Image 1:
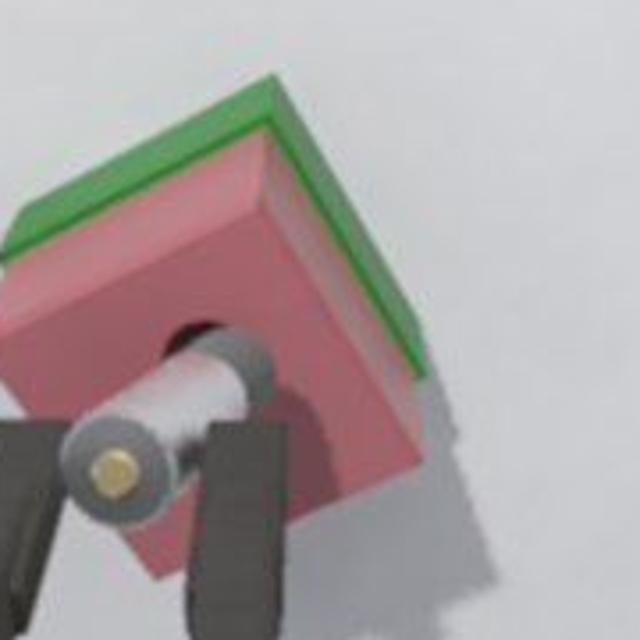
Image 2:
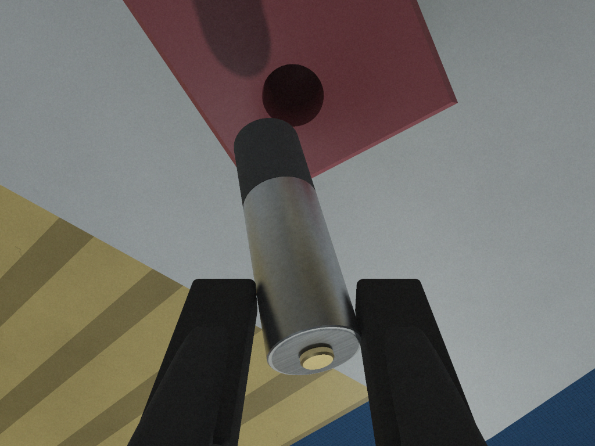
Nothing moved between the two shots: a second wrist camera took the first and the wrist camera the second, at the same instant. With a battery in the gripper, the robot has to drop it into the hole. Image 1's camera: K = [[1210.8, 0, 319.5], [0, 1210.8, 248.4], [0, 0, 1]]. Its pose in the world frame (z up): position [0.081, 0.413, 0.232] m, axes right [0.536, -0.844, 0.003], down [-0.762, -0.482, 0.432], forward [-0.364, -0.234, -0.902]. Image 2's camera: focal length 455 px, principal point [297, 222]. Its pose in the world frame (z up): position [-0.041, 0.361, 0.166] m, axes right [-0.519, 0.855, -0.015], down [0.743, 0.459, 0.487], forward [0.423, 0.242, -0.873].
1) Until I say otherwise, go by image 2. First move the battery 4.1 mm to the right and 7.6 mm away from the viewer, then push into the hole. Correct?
Not yet. That move goes the wrong way. Swing the battery's back end 15 degrees to the left and 16 degrees toward the viewer, pivoting on its tip. Shift the battery 4.1 mm to the right and 7.6 mm toward the viewer. Then guide it straight in.
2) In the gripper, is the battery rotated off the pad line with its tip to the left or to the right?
left
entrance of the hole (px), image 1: [206, 359]
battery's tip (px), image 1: [232, 372]
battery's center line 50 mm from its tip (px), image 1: [116, 471]
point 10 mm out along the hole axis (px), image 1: [201, 391]
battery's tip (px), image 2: [266, 144]
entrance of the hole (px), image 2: [292, 96]
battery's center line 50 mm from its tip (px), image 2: [316, 353]
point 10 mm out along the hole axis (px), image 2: [291, 107]
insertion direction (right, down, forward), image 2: [0.01, -0.49, 0.87]
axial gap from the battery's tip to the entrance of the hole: 15.4 mm
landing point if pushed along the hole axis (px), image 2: [271, 123]
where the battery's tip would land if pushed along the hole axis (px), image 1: [238, 324]
